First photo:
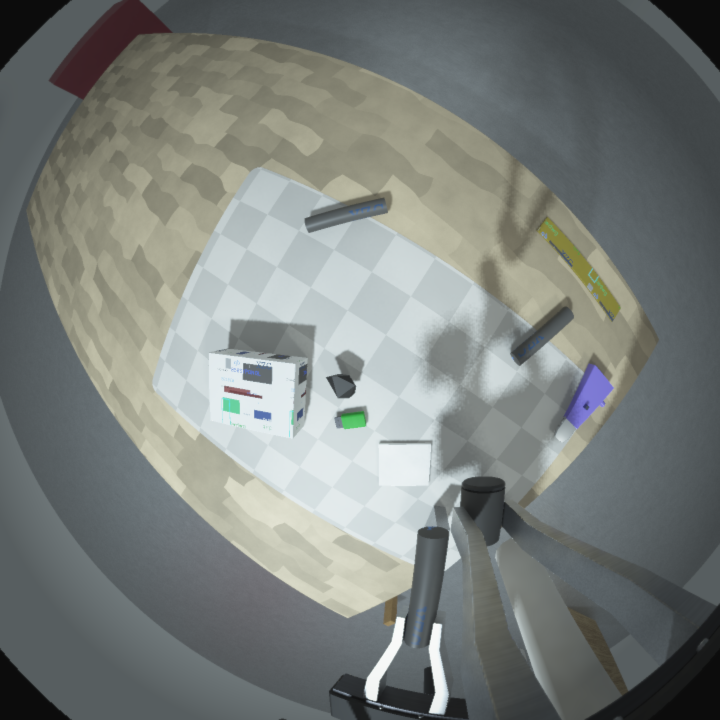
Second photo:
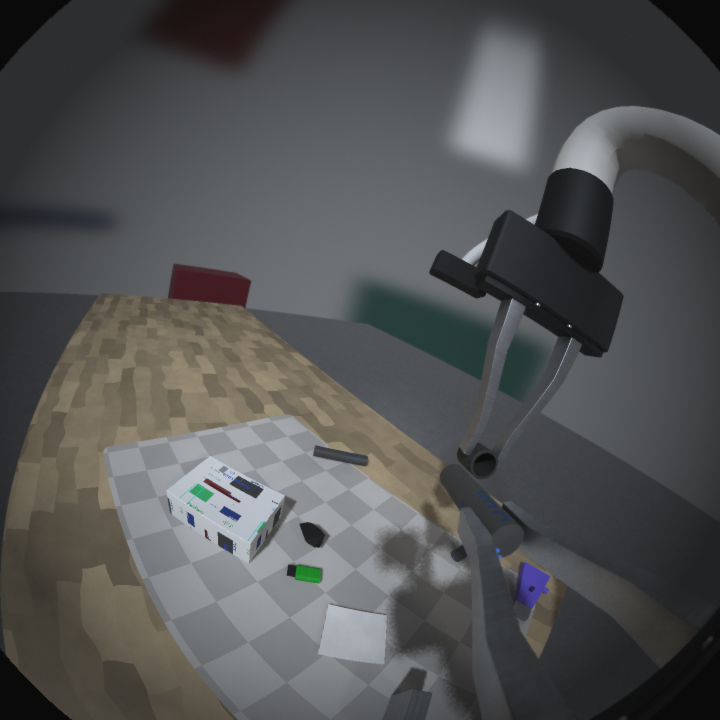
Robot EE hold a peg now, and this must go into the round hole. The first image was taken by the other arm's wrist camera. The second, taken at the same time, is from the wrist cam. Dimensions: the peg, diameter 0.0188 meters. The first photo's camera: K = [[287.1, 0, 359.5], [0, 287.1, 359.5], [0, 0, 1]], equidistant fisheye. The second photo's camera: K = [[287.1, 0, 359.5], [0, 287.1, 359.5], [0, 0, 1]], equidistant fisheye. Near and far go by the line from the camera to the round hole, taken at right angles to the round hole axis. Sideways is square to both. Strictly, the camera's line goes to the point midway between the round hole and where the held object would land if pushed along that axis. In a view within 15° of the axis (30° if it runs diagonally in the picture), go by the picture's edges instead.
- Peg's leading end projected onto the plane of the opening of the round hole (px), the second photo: (451, 475)
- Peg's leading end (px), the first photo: (433, 532)
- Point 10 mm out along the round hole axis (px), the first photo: (475, 553)
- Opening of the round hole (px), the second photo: (484, 465)
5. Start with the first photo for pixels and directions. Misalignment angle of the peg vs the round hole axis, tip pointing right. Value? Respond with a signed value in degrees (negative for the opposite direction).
1
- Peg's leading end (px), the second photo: (452, 475)
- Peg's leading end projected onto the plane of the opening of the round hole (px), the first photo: (433, 530)
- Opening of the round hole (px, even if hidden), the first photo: (478, 538)
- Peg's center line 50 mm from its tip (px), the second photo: (475, 504)
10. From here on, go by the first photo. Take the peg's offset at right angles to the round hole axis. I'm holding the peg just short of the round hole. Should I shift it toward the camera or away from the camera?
I should shift it toward the camera.
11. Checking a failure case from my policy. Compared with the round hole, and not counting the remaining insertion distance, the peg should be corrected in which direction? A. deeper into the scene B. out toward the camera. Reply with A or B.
B
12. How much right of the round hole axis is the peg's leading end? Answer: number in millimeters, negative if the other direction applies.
-25.6
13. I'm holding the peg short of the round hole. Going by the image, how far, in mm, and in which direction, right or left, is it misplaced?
25.6 mm, left
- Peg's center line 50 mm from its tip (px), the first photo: (425, 597)
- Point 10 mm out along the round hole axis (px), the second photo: (490, 469)
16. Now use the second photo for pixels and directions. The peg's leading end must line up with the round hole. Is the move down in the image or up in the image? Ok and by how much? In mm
Up, 5.8 mm
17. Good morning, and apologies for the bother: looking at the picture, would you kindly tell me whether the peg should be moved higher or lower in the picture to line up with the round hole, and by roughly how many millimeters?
Higher, by 5.8 mm
